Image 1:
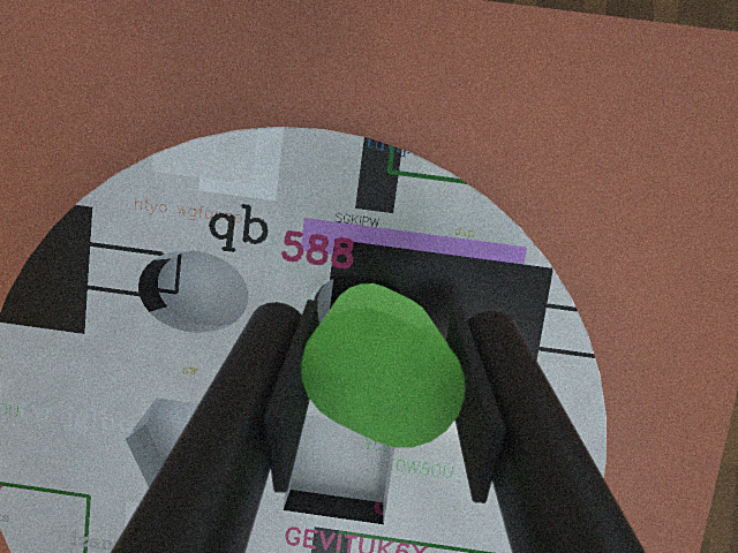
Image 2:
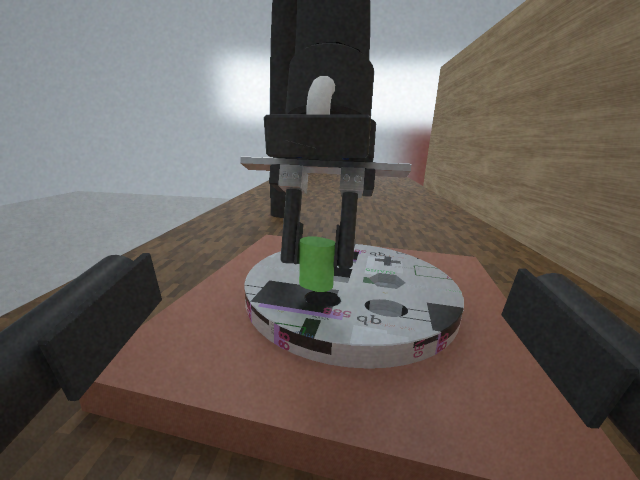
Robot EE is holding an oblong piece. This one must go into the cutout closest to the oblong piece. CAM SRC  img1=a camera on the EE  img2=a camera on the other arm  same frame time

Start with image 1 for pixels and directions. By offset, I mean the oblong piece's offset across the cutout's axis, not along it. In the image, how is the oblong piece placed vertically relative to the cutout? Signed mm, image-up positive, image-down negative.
-1.6 mm
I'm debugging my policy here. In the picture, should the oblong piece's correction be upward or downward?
Upward
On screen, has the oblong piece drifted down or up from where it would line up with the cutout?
Down
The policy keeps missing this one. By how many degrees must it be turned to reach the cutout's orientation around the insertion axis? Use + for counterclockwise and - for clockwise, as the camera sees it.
19°
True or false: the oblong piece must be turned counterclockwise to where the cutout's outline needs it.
True
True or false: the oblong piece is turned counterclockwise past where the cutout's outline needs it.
False
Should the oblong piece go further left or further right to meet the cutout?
left
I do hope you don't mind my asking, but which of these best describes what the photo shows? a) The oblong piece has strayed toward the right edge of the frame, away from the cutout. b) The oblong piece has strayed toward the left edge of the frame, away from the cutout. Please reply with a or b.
a
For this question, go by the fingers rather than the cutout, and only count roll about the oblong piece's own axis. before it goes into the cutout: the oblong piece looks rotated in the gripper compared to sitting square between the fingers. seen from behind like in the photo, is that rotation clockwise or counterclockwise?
clockwise
